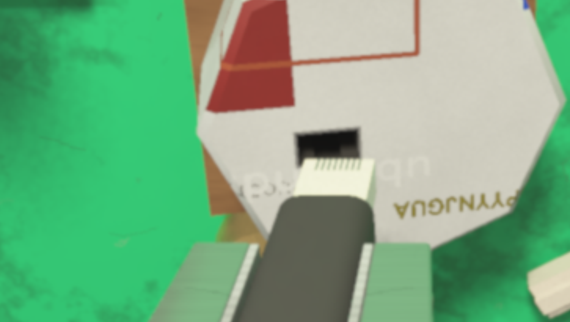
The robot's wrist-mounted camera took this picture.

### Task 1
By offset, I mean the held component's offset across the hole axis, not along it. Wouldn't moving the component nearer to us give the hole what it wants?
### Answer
No

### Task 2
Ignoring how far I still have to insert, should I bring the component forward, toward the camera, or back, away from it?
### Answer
I should bring it back.

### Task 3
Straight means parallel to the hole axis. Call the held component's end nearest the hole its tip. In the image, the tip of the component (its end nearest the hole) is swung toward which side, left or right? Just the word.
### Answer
right

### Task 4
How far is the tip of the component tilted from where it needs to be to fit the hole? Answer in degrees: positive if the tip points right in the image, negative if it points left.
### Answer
+13°
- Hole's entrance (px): (328, 147)
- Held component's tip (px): (341, 175)
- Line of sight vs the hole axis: 29°
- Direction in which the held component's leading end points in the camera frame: [0.00, -0.44, 0.90]
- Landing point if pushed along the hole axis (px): (327, 102)
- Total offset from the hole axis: 10.0 mm
